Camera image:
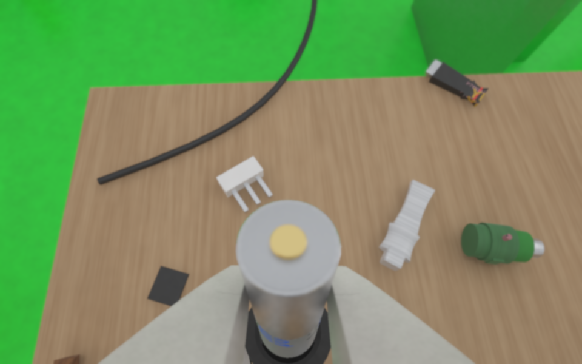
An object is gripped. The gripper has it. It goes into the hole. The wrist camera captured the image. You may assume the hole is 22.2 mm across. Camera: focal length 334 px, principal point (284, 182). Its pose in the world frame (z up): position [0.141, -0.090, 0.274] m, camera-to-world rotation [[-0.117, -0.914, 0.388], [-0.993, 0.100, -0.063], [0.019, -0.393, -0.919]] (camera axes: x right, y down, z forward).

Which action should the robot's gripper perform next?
It's lined up and straight, so guide it straight in.
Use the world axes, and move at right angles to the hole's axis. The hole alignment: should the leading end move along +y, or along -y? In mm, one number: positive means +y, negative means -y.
0
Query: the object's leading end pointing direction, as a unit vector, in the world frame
[-0.22, 0.00, -0.98]
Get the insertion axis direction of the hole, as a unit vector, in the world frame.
[-0.22, 0.00, -0.98]
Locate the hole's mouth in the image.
(287, 330)
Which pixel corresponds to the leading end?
(288, 325)
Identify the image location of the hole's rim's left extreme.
(259, 330)
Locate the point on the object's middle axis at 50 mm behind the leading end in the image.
(288, 278)
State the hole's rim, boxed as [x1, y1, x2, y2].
[259, 301, 316, 362]
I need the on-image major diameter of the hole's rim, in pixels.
61 px
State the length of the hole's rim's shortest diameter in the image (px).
57 px
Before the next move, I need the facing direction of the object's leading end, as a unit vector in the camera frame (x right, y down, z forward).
[0.01, 0.58, 0.81]
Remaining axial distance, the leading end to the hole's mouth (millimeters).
Can't tell exactly from nearly end-on: roughly 0 to 15 mm. A look from the side would settle it.
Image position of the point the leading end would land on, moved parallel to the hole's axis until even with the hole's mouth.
(288, 330)
